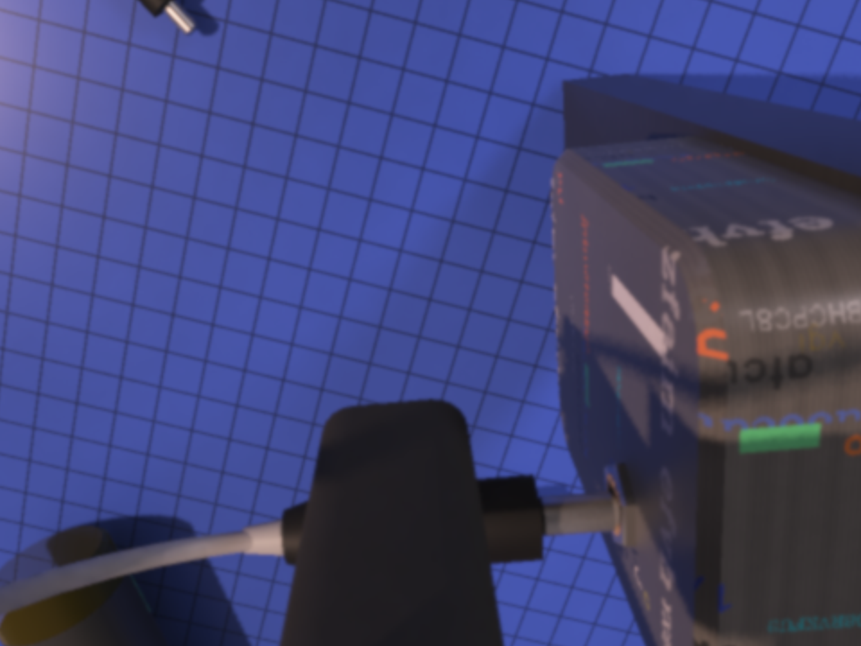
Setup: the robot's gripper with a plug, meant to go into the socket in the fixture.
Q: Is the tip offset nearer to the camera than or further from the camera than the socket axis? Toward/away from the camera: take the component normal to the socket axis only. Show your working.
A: Tip at (616,510), socket at (613,504)
Gap along the axis ≈ 0.2 mm
Pushed straight in, it lands at (617,510)
Its miss has a component of 3.6 px nearer to the camera
Scale that way ≈ 1.4 px/mm
Offset = 3.6 / 1.4 = 2.6 mm
Final answer: Nearer
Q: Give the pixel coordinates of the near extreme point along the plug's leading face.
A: (619,510)
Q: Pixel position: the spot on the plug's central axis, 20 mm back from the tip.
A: (472,522)
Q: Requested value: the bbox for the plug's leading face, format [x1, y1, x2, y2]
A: [613, 496, 620, 524]
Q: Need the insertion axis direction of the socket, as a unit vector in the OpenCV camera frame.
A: [0.99, -0.09, -0.06]
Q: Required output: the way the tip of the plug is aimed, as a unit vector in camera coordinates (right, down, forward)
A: [0.99, -0.09, -0.06]
